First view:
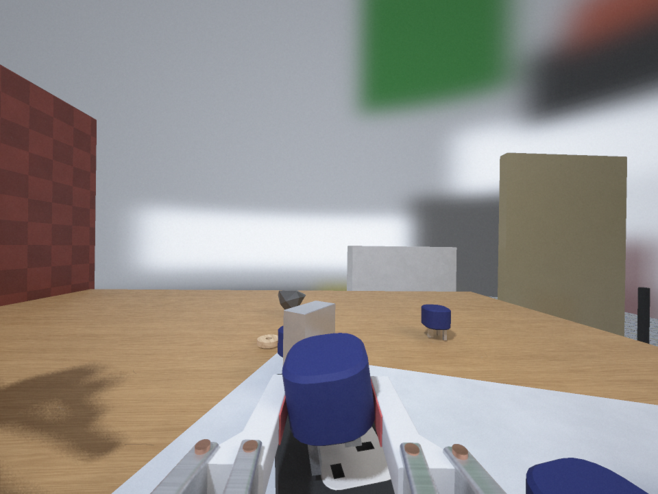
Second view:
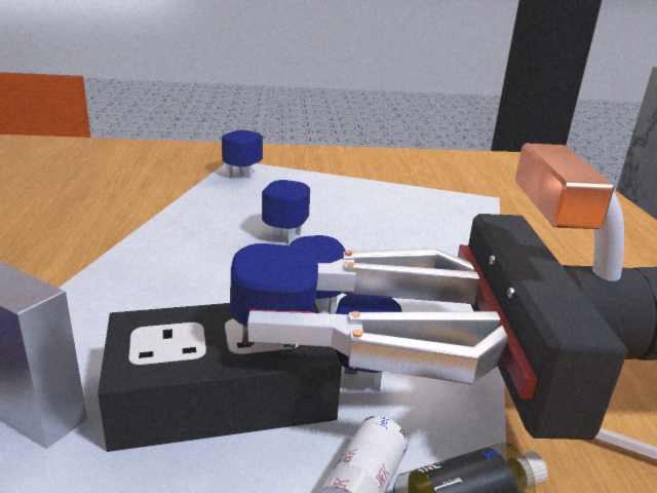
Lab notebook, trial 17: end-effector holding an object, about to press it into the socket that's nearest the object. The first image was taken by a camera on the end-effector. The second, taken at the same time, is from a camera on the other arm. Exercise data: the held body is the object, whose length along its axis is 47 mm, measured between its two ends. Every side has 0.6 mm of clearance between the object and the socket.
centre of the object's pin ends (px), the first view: (337, 445)
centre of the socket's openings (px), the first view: (350, 448)
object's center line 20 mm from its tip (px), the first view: (332, 406)
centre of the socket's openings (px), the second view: (261, 332)
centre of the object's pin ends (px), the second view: (270, 331)
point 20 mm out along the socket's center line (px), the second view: (261, 302)
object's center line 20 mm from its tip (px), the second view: (272, 304)
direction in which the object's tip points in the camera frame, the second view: [-0.11, 0.81, 0.57]
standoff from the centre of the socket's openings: 5.4 mm
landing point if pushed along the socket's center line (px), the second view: (270, 339)
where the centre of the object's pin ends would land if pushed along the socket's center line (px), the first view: (337, 457)

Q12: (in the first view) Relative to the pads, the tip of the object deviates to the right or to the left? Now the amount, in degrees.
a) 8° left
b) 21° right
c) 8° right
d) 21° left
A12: c

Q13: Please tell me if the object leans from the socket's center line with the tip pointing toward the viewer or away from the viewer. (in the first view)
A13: away

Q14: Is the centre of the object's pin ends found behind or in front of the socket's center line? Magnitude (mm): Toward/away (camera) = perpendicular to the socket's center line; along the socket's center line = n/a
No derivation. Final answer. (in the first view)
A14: 5.8 mm in front

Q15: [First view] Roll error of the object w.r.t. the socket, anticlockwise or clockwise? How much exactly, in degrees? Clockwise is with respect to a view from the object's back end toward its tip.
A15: 13° clockwise

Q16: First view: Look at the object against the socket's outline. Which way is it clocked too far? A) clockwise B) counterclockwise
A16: A

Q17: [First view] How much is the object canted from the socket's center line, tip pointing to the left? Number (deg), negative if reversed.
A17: -8

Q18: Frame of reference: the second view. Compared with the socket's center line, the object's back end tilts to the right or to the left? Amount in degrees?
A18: 2° right

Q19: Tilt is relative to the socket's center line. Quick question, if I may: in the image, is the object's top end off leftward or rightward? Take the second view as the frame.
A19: It is off 2° rightward.

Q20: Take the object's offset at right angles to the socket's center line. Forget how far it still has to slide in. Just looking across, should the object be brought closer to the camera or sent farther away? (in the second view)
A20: farther away
